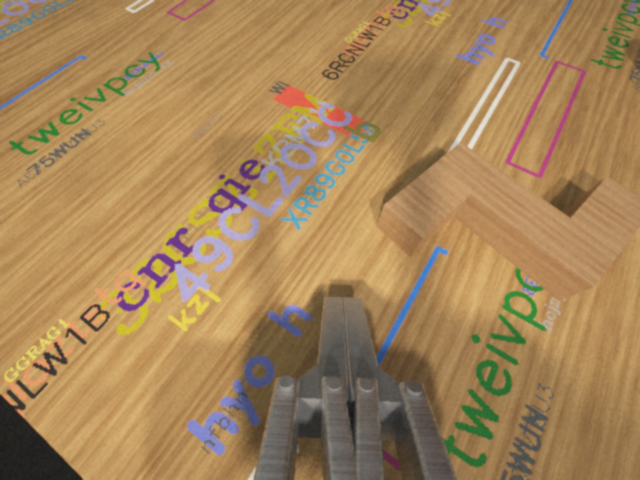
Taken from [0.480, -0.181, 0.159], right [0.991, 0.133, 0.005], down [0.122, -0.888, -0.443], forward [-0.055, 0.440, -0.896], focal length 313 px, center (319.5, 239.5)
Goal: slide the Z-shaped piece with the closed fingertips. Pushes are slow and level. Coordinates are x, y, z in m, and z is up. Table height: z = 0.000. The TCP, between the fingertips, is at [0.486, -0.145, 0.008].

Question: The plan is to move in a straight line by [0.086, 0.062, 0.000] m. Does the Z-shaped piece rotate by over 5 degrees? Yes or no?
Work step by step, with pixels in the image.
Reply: The push goes from [341, 313] to [507, 222].
In the image, it goes mostly right.
The center of mass is at [507, 217]. Projected to the push's height, it's at [504, 220].
The push's line passes through the center of mass.
Pushing right, through the center of mass, slides it with almost no turn.
Answer: No

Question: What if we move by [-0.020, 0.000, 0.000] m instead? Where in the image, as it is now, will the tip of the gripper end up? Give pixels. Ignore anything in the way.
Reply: [301, 308]

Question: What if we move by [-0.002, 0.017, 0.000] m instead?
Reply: [341, 279]

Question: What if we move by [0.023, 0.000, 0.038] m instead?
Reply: [411, 297]

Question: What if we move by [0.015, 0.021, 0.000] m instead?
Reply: [374, 276]

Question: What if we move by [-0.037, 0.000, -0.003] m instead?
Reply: [266, 305]

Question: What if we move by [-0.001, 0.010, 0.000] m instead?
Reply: [341, 292]
